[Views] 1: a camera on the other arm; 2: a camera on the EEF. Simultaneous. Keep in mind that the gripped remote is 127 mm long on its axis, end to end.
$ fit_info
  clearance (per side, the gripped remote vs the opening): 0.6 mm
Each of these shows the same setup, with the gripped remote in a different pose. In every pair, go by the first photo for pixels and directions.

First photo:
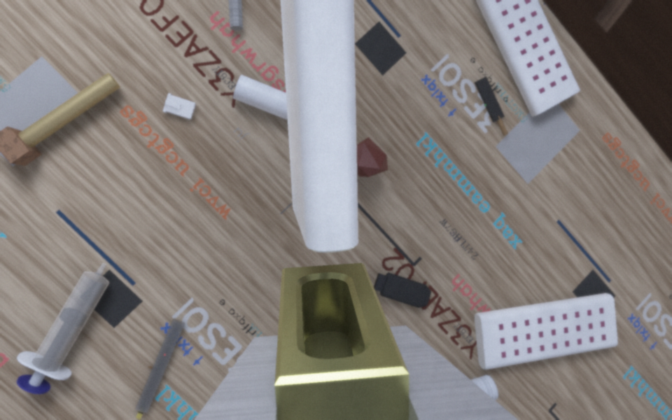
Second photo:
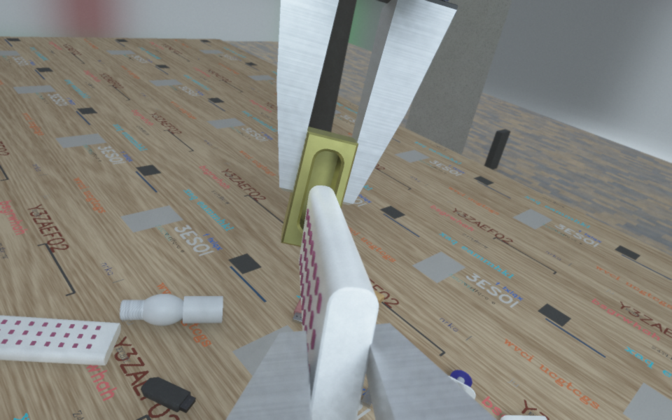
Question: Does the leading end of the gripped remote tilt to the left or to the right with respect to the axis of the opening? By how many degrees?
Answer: 0 deg
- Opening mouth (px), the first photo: (328, 307)
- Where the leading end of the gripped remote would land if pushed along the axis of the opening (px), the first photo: (324, 287)

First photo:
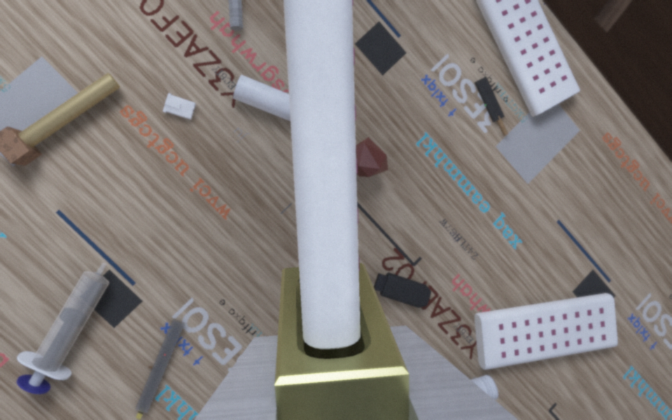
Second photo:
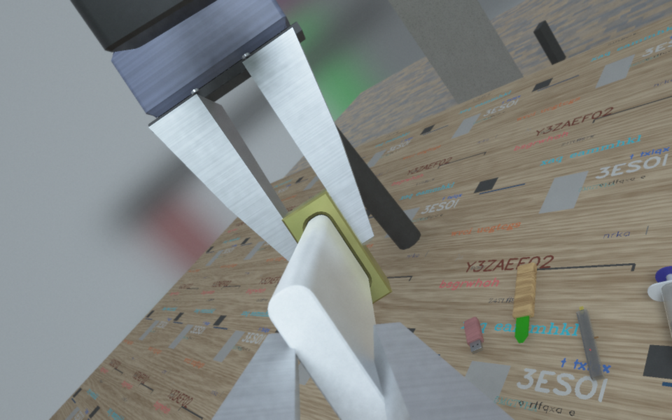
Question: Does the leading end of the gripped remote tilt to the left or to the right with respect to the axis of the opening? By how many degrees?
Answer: 0 deg
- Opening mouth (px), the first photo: (328, 307)
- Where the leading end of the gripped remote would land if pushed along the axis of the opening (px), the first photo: (326, 307)
